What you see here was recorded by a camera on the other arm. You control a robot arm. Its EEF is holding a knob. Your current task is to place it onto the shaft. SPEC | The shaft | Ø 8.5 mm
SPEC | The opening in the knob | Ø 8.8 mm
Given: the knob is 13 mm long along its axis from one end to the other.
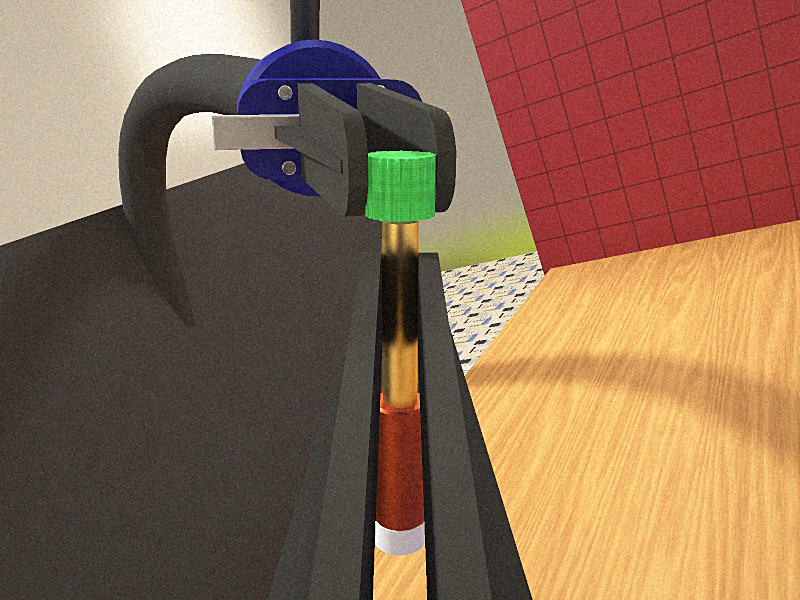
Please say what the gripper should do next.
It's lined up and straight, so push it straight on.
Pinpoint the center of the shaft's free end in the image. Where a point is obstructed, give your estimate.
[399, 220]
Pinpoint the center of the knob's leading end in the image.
[399, 214]
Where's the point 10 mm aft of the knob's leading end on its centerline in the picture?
[399, 170]
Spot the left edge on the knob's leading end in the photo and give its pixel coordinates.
[367, 214]
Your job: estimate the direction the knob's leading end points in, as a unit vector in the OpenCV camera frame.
[0.00, 0.95, 0.31]
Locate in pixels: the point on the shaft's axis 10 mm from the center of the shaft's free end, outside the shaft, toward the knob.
[399, 176]
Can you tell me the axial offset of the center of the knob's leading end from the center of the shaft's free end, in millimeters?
1
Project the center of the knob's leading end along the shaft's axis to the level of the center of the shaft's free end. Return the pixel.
[399, 220]
